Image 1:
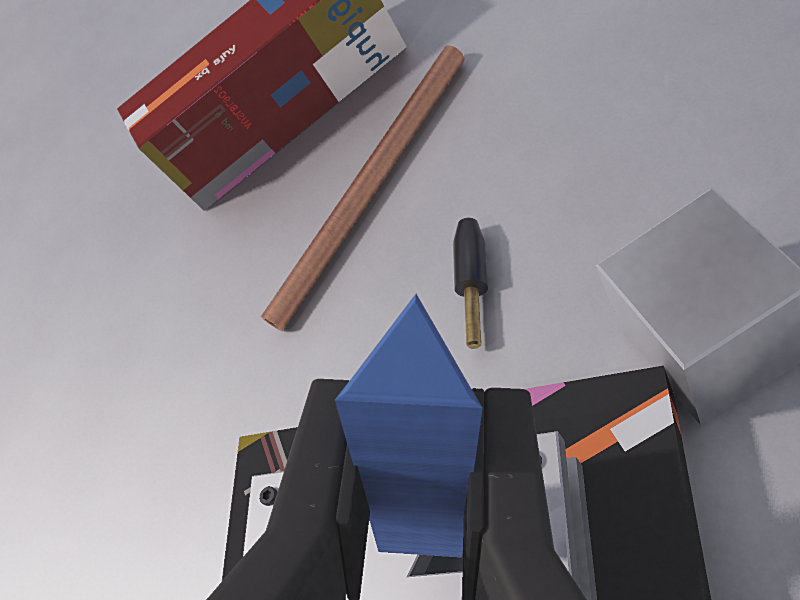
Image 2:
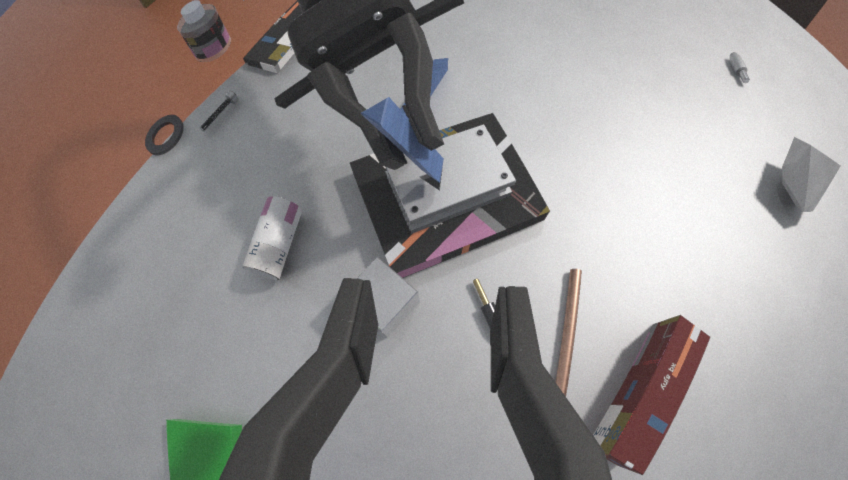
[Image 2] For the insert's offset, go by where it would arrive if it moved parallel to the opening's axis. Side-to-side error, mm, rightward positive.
1 mm
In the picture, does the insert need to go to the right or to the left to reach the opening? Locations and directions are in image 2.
It needs to go to the left.
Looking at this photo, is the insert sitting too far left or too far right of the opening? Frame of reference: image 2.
It's sitting too far right.
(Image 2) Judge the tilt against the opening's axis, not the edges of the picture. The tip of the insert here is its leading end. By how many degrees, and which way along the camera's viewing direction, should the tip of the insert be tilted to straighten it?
7° toward the camera
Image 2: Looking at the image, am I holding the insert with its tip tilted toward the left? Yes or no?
No
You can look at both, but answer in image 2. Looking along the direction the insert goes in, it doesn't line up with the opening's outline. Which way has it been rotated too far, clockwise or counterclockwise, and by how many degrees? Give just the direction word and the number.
clockwise 4
